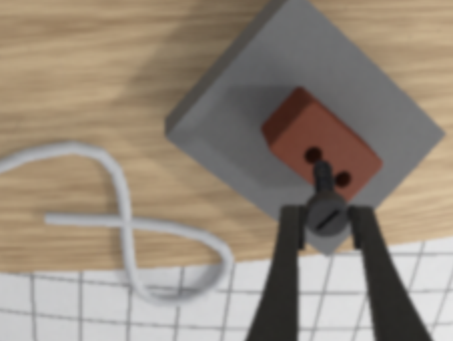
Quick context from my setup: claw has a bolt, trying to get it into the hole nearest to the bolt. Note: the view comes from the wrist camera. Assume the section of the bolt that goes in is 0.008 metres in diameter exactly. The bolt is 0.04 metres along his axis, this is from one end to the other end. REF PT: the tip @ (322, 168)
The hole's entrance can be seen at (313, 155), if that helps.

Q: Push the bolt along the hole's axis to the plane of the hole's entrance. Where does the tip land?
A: (313, 153)
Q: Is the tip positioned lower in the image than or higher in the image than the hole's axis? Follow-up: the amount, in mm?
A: Higher, 1 mm
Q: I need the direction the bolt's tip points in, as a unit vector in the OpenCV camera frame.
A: [0.08, -0.30, 0.95]
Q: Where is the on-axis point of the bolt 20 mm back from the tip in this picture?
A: (324, 192)
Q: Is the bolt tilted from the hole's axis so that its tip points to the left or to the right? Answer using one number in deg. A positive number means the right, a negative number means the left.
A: 12
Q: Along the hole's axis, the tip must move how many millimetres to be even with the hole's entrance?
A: 15 mm
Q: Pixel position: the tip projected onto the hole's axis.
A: (322, 170)
